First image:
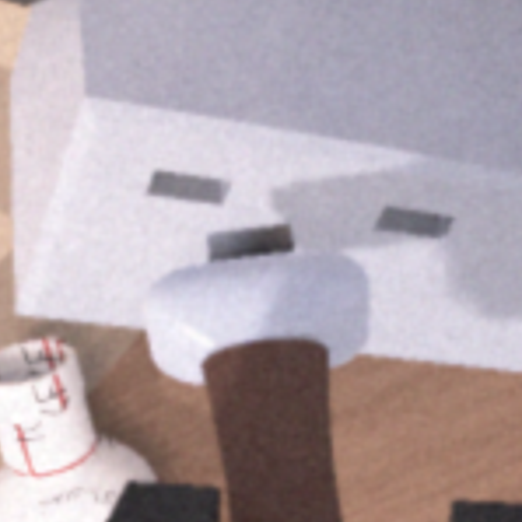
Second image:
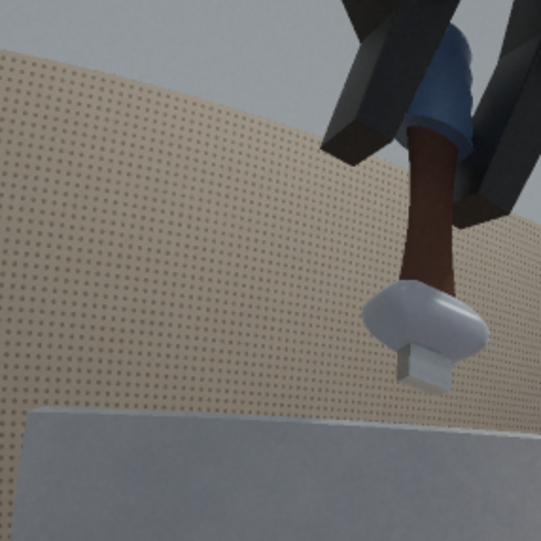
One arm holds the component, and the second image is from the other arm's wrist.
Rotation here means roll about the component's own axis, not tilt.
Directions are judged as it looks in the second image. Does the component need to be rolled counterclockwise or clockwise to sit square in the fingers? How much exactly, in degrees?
Counterclockwise, 5 degrees

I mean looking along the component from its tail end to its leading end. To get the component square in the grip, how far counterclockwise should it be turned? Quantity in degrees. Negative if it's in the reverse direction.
-5

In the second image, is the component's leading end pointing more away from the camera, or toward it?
Toward
